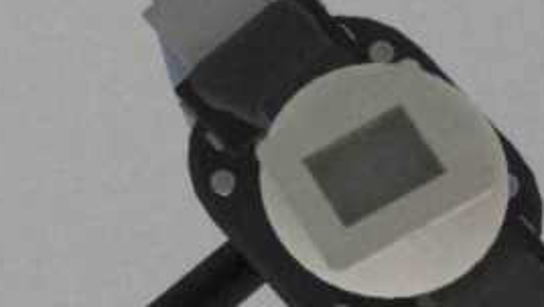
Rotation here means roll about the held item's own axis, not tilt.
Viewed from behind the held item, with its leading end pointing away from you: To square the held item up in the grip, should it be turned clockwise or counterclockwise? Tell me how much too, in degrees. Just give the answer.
Clockwise, 9.3°
